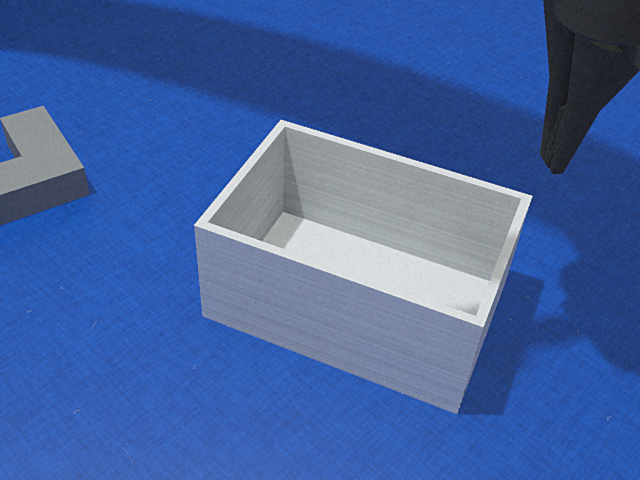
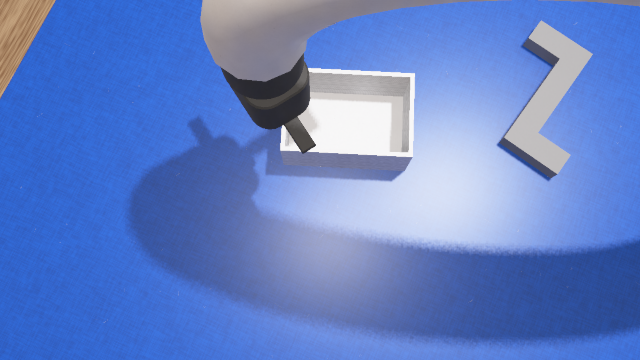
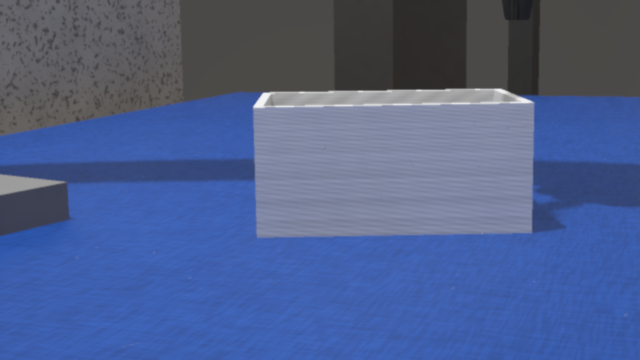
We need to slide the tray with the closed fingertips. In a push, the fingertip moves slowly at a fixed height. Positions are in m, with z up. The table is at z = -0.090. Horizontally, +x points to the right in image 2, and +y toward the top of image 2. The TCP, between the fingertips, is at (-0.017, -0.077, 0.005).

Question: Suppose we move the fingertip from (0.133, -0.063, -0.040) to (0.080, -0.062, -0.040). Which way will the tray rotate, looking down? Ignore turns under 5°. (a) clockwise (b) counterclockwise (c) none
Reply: c
